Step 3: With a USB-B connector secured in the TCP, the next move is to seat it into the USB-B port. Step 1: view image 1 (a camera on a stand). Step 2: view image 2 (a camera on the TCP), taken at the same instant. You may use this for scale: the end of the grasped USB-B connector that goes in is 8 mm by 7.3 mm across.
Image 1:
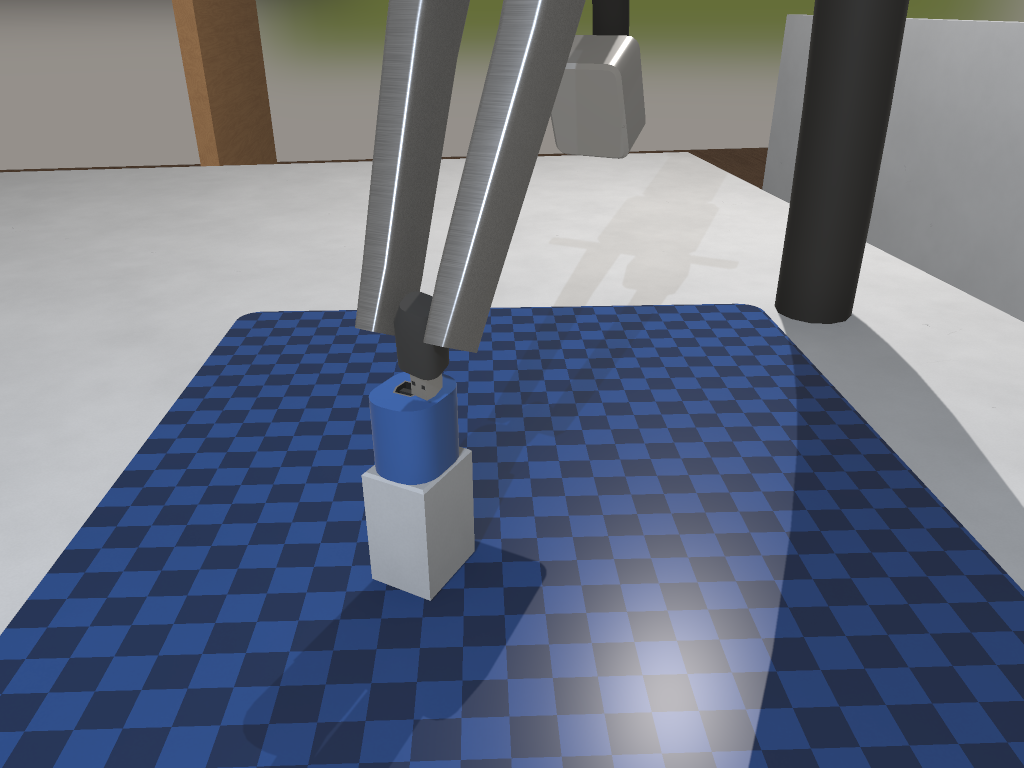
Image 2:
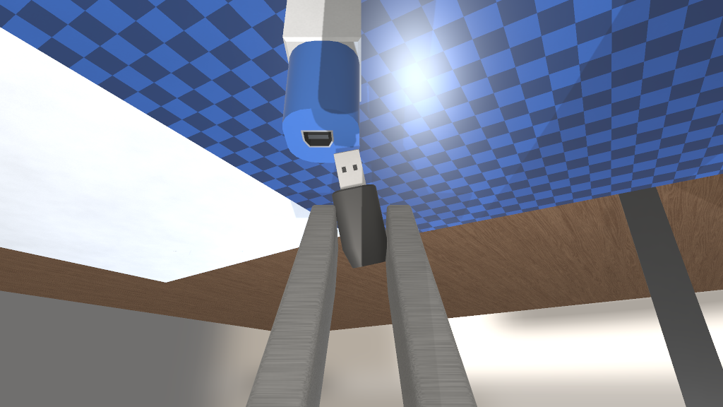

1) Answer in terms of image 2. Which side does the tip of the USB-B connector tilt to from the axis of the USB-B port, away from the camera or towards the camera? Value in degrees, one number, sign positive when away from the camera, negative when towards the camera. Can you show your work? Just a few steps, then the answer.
If it were straight, the USB-B connector would be seen about 57° from end-on
It's seen about 75° from end-on
Its back end leans 75 - 57 = 18° away from the camera, so its tip points towards the camera
Answer: -18
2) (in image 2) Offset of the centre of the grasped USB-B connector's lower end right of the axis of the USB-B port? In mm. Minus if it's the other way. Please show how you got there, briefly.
Tip at [346, 154], USB-B port at [318, 138]
Gap along the axis ≈ 3.3 mm
Pushed straight in, it lands at [346, 145]
Its miss has a component of 28.3 px right
Scale that way ≈ 3.12 px/mm
Offset = 28.3 / 3.12 = 9.1 mm
Answer: 9.1
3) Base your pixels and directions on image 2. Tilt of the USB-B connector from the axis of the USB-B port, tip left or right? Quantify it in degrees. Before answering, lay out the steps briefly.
Tip at [346, 154]
30 mm back along its center line: [364, 245]
If it were straight, that would be at [344, 242]
The difference has a component of 22.7 px right
At about 3.32 px/mm, that's 22.7 / 3.32 = 6.8 mm
Its back end leans asin(6.8 / 30) = 13° that way, so its tip points left
Answer: left, 13°
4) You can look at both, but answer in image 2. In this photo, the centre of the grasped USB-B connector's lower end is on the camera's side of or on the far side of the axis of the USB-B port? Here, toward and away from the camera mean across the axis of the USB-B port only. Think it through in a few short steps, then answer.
Image 2: tip at [346, 154], USB-B port at [318, 138]
Image 1: tip at [425, 390], USB-B port at [409, 389]
Let g be the gap along the axis, d the offset away from image 2's camera, and s the offset to the right in image 2
s ≈ 9.1 mm
In image 2 it looks 4.1 mm out along the axis: 0.82 g + 0.57 d - 0.02 s = 4.1
In image 1 it looks -0.6 mm out along the axis: 0.9 g - 0.34 d - 0.29 s = -0.6
Solving: g = 3.3 mm, d = 2.8 mm
Answer: far side
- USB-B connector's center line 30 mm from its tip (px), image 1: [420, 319]
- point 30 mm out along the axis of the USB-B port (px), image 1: [403, 301]
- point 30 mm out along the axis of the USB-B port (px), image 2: [313, 226]
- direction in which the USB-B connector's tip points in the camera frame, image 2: [-0.20, -0.97, 0.13]
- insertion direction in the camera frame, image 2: [0.00, -0.90, 0.43]
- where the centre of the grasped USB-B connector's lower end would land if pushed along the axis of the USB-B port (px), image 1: [426, 399]
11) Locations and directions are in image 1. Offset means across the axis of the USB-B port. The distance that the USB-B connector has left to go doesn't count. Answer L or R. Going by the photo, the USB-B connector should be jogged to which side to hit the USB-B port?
L
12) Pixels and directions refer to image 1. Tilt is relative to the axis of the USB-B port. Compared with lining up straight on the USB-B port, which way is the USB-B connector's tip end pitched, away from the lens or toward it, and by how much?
Away from the lens, 21°
